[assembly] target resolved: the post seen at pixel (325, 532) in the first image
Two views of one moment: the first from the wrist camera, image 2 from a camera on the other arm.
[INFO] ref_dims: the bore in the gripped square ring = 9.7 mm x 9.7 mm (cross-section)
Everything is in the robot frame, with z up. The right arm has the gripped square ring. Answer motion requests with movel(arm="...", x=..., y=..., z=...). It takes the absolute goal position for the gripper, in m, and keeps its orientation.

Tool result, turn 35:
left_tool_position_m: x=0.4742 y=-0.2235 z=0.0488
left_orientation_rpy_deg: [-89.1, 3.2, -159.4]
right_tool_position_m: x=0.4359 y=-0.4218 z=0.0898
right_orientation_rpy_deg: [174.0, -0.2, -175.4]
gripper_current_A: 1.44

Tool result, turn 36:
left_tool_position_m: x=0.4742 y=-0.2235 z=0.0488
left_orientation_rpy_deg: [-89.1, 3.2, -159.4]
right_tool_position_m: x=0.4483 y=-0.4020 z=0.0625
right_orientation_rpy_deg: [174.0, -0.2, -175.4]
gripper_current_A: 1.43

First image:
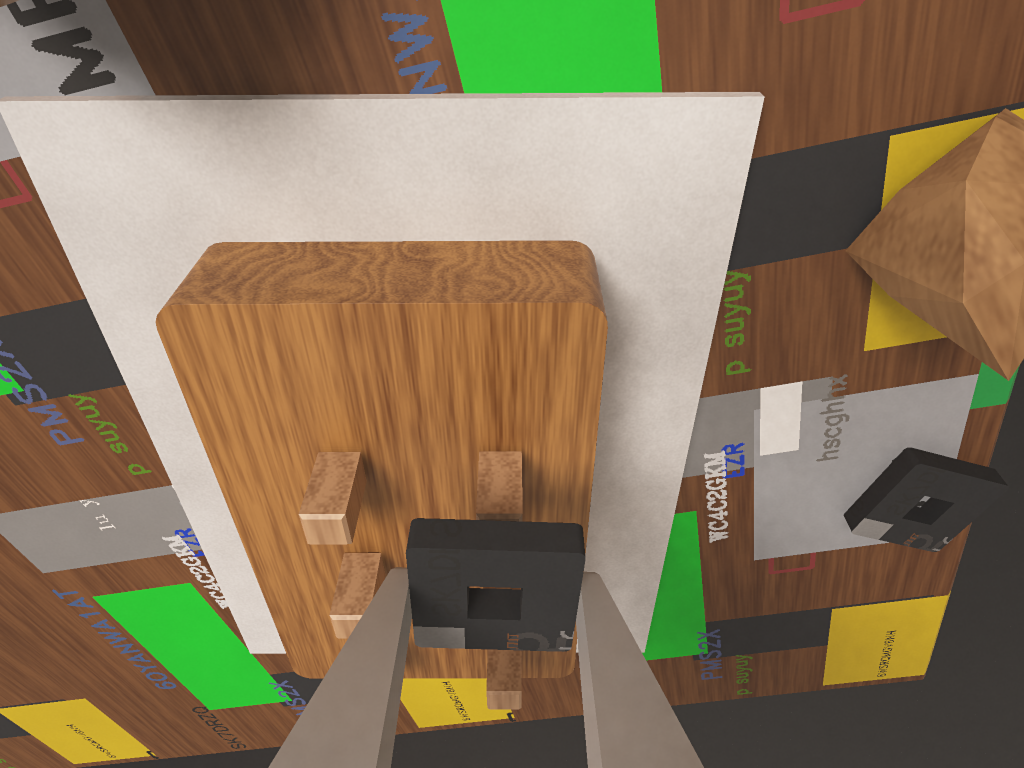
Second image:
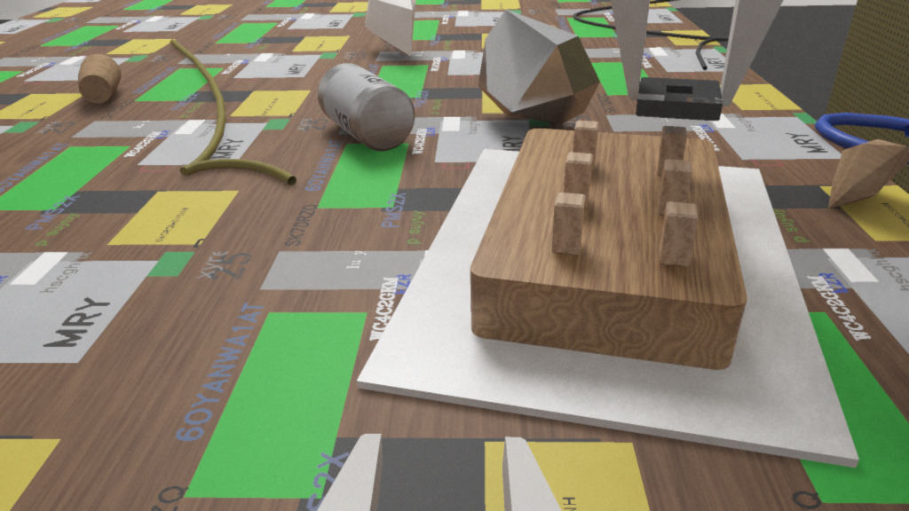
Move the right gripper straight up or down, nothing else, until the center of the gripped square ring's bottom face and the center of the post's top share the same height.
movel(arm="right", x=0.4483, y=-0.4020, z=0.0531)
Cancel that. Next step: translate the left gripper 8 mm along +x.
movel(arm="left", x=0.4822, y=-0.2235, z=0.0488)
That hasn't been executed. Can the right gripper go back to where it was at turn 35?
movel(arm="right", x=0.4359, y=-0.4218, z=0.0898)
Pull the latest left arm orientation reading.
[-89.1, 3.2, -159.4]
